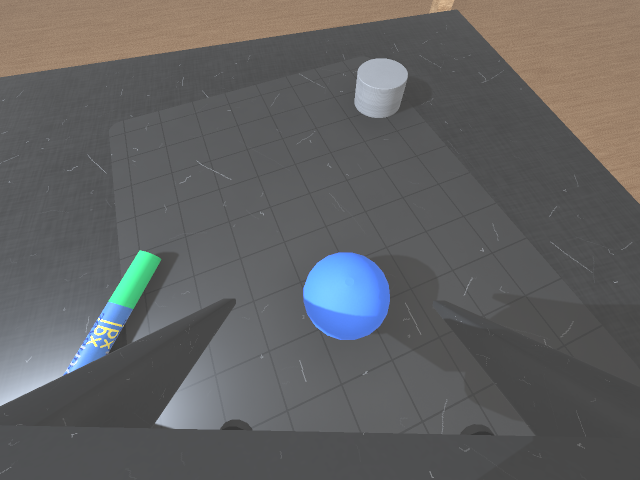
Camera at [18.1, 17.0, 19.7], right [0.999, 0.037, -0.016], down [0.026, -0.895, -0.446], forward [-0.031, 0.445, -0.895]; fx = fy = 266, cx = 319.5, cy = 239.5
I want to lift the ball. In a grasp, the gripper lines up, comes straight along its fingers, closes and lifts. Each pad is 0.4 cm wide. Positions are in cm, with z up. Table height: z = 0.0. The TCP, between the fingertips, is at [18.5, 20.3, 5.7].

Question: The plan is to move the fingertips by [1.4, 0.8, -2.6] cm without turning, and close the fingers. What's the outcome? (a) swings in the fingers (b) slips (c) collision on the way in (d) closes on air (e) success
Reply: e

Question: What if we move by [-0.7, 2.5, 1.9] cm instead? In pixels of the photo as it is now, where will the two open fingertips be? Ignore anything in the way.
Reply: [220, 242] and [425, 243]

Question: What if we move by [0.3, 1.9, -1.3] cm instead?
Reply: [252, 275] and [424, 277]

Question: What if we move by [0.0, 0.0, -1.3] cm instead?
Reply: [242, 307] and [424, 309]

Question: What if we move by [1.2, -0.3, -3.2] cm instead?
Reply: [269, 319] and [434, 321]

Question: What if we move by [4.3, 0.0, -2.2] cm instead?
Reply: [318, 312] and [493, 314]

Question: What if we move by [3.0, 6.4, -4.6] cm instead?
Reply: [305, 235] and [436, 235]
